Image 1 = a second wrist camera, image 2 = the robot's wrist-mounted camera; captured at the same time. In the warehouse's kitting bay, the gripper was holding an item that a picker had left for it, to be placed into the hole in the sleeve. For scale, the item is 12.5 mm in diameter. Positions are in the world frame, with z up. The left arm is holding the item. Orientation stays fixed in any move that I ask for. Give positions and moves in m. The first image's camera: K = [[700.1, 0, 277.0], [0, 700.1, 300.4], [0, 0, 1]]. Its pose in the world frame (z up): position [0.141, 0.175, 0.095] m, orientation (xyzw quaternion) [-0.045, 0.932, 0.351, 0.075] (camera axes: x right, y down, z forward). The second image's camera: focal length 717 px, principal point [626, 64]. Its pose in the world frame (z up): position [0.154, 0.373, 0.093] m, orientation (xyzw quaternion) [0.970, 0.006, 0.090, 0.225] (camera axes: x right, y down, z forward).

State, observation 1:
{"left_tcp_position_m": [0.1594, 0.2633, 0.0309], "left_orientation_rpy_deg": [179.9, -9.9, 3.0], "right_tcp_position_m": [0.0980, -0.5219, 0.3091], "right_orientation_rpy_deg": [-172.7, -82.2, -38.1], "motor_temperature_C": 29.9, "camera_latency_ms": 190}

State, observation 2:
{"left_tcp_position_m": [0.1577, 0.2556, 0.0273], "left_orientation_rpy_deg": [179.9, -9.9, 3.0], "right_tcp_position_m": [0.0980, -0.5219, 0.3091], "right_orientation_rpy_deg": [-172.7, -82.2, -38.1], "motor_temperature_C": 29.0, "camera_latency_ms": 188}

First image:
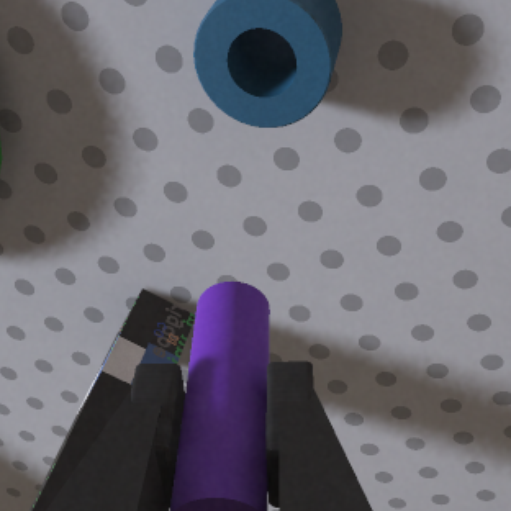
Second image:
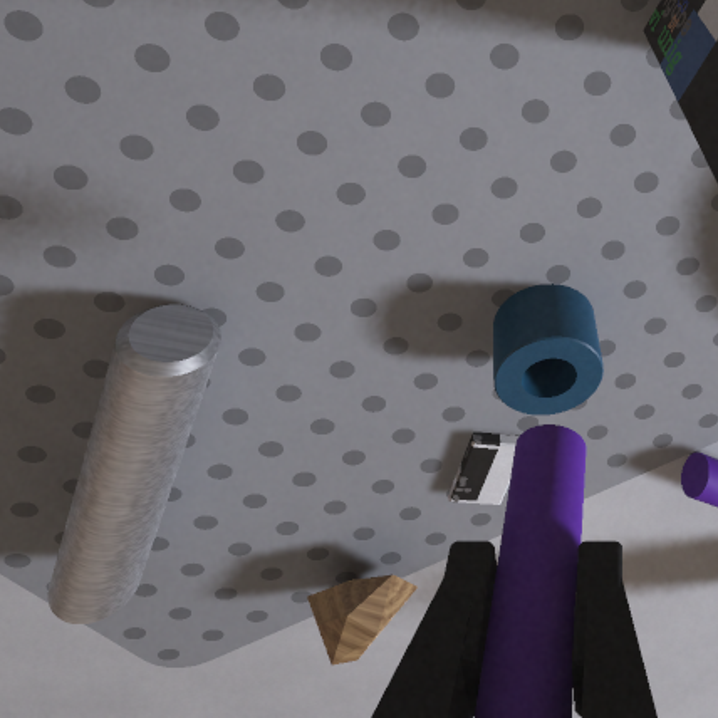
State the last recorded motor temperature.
29.0 C
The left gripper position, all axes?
[0.1577, 0.2556, 0.0273]
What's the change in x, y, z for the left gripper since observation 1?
[-0.0017, -0.0077, -0.0036]
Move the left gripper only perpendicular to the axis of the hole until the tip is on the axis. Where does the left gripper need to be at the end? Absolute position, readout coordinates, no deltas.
[0.1605, 0.2282, 0.0273]
